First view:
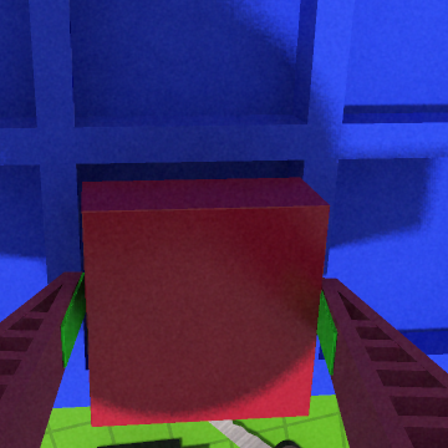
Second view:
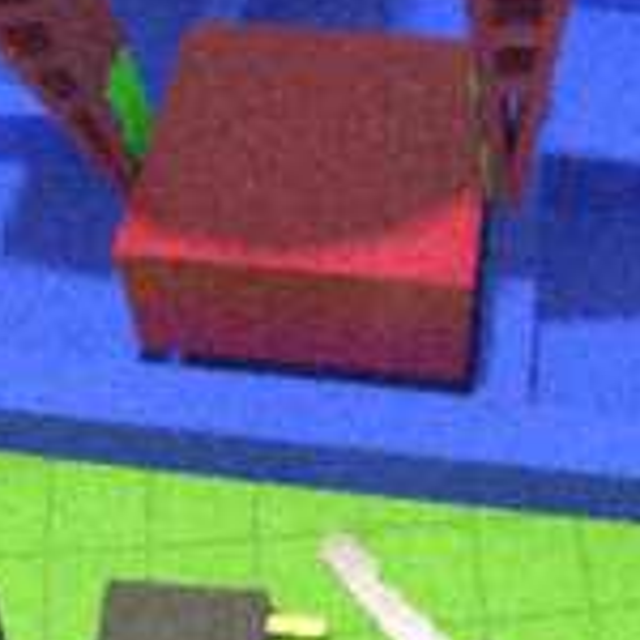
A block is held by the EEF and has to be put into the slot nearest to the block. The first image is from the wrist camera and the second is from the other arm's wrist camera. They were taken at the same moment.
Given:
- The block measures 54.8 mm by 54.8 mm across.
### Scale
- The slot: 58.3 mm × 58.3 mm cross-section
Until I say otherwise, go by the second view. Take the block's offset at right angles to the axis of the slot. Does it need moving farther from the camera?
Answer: Yes.
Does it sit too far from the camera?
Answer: No.
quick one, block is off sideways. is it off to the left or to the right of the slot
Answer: to the left
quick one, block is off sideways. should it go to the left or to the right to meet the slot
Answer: to the right
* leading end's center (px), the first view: (190, 281)
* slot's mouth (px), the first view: (189, 269)
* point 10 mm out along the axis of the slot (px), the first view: (194, 283)
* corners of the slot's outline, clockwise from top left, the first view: (76, 163), (304, 159), (288, 361), (85, 370)
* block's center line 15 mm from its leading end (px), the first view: (198, 304)
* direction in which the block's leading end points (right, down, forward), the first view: [-0.10, -0.42, 0.90]
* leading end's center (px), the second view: (323, 236)
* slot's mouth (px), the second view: (327, 247)
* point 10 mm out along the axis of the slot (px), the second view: (325, 210)
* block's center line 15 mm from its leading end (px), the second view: (319, 180)
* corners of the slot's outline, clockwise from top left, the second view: (206, 124), (497, 148), (474, 397), (136, 362)
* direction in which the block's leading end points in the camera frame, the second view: [0.00, 0.51, 0.86]
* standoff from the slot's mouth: 4.7 mm
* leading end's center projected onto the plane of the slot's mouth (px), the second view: (324, 252)
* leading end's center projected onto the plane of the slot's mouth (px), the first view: (188, 275)
